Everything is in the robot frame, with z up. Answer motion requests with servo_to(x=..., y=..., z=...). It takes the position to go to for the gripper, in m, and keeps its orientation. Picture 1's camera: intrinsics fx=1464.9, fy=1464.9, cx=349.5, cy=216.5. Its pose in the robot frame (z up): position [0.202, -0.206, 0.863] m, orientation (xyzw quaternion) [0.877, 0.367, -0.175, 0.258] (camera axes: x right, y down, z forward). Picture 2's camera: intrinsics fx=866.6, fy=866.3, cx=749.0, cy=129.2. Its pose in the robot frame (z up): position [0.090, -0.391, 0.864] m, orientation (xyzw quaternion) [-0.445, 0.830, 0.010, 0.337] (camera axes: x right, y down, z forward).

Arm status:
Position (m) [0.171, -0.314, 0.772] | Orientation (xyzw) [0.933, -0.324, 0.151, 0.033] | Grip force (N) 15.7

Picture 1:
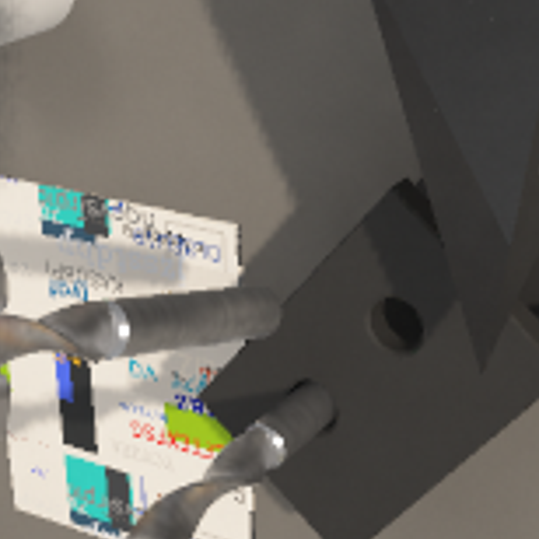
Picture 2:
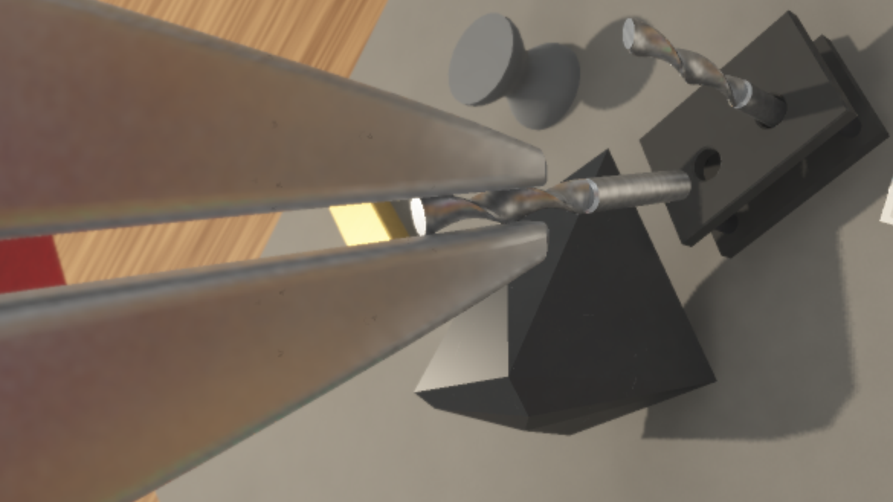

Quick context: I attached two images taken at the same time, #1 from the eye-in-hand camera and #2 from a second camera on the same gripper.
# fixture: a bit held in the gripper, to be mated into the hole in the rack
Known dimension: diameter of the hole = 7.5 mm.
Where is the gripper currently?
[0.171, -0.314, 0.772]
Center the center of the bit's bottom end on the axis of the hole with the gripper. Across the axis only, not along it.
servo_to(x=0.182, y=-0.313, z=0.772)
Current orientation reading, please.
[0.933, -0.324, 0.151, 0.033]
